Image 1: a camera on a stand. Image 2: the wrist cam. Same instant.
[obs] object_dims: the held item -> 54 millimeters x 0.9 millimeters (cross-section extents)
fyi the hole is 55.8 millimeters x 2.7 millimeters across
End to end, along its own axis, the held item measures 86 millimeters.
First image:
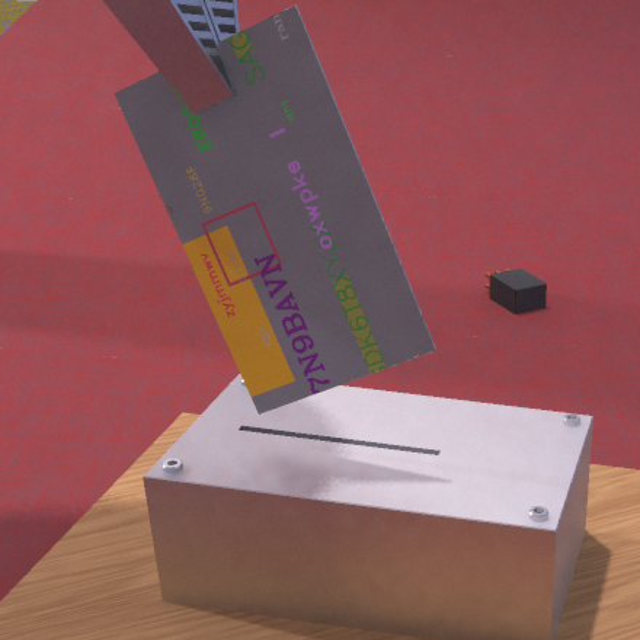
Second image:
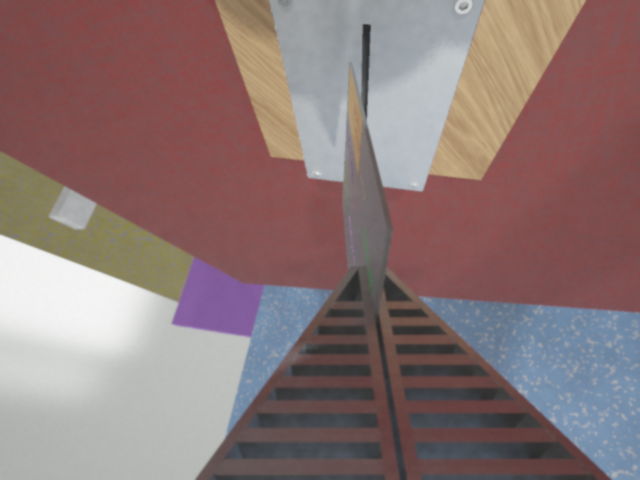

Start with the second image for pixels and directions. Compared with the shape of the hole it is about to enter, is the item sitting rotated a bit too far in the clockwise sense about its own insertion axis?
Yes
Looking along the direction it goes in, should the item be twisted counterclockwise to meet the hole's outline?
Yes.
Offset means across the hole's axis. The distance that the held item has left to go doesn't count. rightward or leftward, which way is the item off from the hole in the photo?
leftward
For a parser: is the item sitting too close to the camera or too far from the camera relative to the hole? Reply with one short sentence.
It is too far from the camera.
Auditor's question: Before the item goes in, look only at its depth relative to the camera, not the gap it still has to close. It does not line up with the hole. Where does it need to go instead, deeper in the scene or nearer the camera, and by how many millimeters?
Nearer the camera, 4.5 mm
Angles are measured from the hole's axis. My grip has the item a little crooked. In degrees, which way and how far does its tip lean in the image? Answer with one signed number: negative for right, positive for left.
9°
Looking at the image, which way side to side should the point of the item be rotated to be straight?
Right
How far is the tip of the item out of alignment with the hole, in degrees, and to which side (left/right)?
9 degrees, left
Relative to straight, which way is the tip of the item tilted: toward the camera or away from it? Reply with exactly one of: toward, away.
away
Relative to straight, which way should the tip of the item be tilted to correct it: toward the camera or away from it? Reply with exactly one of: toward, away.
toward
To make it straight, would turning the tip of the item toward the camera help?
Yes
